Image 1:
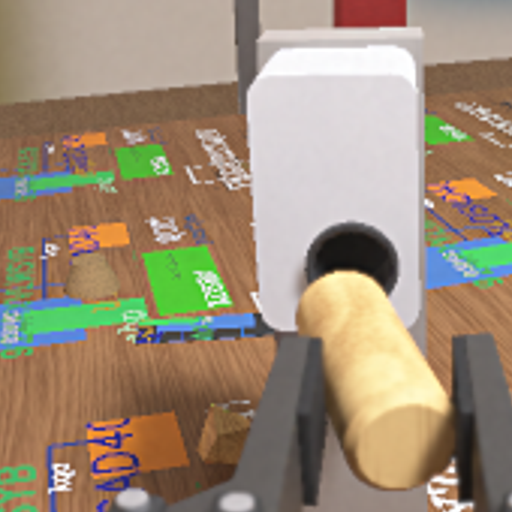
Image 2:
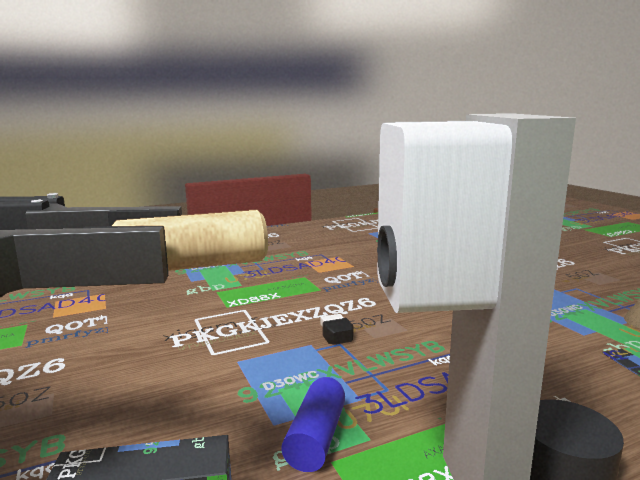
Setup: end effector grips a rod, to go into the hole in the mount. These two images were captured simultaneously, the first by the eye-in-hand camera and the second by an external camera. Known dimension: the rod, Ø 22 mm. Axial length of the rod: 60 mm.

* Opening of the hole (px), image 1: (351, 269)
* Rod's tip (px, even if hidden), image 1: (340, 312)
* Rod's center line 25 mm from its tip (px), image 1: (363, 360)
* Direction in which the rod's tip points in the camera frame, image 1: [-0.25, -0.22, 0.94]
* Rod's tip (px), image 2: (263, 235)
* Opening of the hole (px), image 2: (383, 256)
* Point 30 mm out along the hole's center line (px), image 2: (315, 258)
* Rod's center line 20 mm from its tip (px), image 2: (216, 239)
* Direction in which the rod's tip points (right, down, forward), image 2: [0.95, -0.09, 0.30]
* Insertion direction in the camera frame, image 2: [1.00, -0.03, 0.06]
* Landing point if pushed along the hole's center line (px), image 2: (383, 231)
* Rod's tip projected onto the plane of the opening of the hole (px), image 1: (351, 232)
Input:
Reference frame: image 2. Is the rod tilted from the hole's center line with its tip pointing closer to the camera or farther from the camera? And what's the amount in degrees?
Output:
14.0° farther
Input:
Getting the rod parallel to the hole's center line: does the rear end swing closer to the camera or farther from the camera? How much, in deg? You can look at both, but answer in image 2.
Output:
14.0° farther
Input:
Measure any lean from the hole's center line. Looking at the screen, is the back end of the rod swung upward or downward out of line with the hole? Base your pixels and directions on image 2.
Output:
downward
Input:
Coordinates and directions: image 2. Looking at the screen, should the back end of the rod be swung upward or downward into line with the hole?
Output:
upward
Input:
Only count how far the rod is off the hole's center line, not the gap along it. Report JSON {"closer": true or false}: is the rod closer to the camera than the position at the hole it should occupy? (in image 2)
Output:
{"closer": true}
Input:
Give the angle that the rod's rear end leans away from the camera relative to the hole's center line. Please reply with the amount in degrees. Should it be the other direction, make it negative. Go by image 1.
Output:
-2.9
